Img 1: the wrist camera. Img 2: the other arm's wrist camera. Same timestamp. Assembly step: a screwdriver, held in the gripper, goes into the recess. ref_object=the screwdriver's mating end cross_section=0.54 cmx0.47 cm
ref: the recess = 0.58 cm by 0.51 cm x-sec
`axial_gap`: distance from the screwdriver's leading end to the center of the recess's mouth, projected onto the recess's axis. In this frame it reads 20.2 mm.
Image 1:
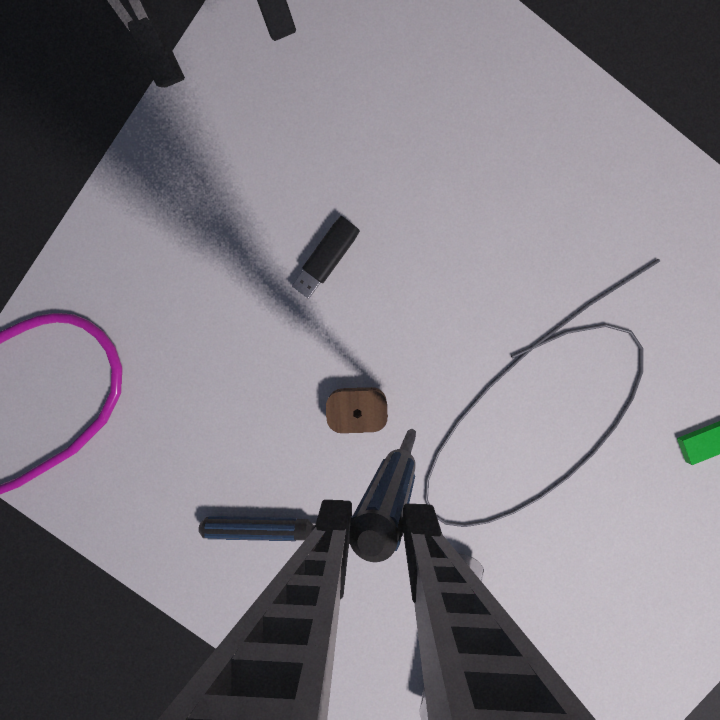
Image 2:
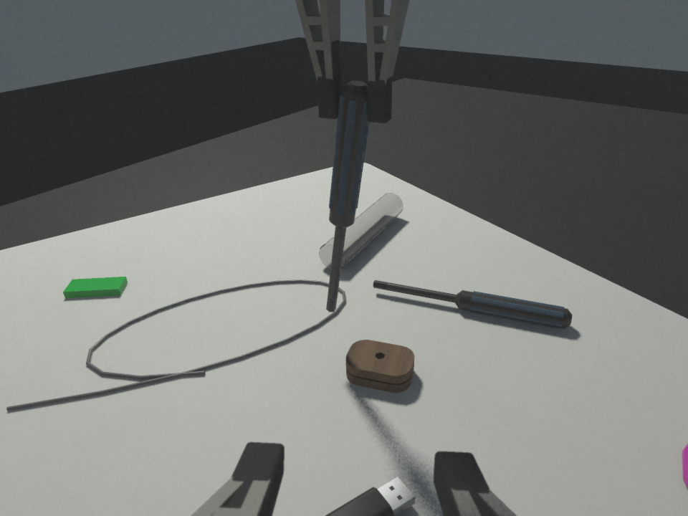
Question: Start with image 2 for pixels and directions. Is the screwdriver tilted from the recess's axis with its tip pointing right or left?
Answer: left

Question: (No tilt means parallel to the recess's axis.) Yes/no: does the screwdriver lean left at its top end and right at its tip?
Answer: no

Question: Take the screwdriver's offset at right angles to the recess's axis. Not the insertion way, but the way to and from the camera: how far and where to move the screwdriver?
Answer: 16.0 mm closer to the camera

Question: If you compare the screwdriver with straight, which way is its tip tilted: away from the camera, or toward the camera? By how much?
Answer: Away from the camera, 7 degrees

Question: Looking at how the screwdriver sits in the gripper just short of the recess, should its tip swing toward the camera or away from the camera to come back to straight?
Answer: Its tip should swing 7° toward the camera.

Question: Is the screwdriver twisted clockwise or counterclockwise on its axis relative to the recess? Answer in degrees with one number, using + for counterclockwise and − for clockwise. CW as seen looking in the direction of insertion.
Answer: -5

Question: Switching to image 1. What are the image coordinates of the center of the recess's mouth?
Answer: (357, 413)

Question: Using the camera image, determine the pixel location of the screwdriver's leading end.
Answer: (411, 433)

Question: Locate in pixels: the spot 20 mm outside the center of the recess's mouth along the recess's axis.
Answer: (355, 422)

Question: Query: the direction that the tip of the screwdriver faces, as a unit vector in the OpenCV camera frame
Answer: [0.19, -0.03, 0.98]

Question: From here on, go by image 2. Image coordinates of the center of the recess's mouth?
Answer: (379, 355)

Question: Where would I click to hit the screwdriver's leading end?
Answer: (330, 309)

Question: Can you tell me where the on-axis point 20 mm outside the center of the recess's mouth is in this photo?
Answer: (380, 326)

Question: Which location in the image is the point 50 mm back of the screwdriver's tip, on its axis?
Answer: (339, 234)

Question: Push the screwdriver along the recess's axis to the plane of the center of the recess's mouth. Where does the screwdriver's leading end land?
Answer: (332, 338)

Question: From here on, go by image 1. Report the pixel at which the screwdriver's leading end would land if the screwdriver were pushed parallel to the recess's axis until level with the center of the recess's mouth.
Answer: (408, 423)

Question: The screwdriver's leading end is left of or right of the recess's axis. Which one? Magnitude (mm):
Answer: right, 30.0 mm

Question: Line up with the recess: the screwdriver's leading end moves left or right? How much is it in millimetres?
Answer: left, 30.0 mm
